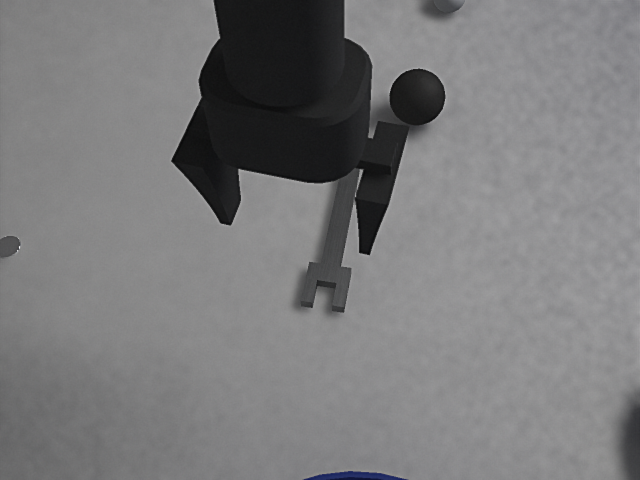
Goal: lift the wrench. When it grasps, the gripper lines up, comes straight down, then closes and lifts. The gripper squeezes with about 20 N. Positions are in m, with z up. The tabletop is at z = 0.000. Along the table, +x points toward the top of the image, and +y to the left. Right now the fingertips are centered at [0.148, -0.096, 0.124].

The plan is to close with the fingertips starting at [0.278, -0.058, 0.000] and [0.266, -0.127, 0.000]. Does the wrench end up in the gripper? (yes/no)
no
